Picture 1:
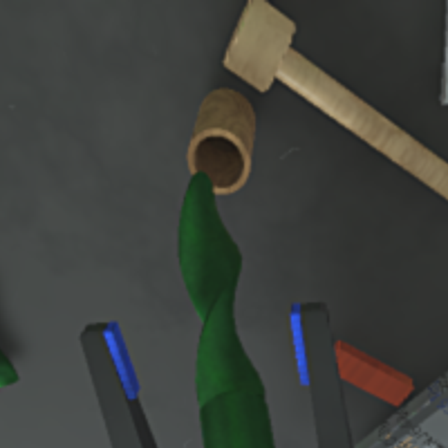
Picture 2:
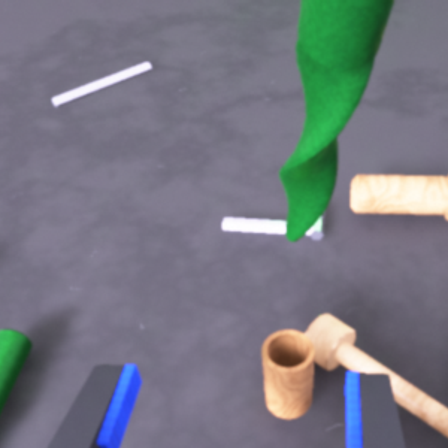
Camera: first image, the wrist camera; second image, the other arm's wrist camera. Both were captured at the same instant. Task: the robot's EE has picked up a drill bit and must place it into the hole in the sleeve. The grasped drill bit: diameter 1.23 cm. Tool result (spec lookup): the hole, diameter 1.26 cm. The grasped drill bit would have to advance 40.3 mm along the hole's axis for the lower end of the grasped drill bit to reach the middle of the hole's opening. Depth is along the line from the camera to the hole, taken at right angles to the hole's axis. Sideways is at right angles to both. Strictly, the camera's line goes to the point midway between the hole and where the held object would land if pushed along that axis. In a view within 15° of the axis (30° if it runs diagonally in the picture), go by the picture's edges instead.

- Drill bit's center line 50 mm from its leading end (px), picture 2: x=338, y=40
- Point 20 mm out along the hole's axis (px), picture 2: x=287, y=305
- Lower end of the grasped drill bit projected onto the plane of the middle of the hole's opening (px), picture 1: x=218, y=120

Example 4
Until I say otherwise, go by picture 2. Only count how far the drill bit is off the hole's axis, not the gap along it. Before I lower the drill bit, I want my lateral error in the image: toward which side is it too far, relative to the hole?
The right.

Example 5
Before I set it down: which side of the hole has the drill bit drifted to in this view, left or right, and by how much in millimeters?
Right, 2.7 millimeters

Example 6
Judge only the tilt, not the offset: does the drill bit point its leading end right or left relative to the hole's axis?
Left
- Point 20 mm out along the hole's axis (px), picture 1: x=211, y=198
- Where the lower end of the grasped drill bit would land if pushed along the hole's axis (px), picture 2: x=297, y=326

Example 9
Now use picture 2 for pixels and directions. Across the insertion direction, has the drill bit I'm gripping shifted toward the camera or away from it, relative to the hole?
It has shifted away from the camera.

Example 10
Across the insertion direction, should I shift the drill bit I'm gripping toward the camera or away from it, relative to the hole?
I should shift it toward the camera.
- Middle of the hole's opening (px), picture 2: x=288, y=350
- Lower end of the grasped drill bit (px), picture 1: x=201, y=196

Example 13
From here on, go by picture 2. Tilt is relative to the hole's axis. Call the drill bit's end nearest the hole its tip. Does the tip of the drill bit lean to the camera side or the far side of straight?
It leans to the far side, by 20°.
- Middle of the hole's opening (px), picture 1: x=218, y=162
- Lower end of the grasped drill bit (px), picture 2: x=297, y=220

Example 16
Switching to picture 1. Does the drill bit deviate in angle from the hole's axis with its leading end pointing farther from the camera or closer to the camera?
Closer

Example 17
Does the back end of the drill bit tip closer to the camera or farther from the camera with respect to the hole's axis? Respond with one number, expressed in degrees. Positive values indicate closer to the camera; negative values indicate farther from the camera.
-15
